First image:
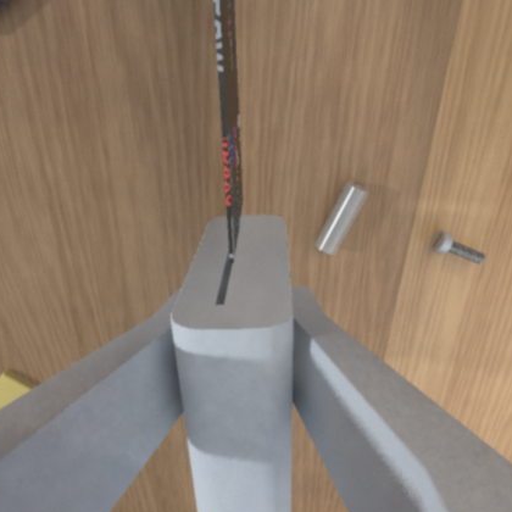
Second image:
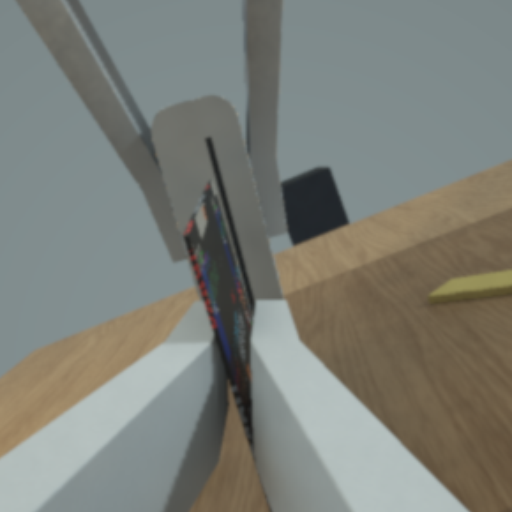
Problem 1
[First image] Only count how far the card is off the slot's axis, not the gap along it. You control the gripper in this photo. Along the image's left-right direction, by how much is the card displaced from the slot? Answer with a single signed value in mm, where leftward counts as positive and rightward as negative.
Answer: -2.3 mm
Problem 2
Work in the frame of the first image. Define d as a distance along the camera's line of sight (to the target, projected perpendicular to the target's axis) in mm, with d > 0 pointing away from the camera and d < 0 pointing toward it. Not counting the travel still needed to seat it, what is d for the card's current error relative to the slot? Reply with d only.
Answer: 9.6
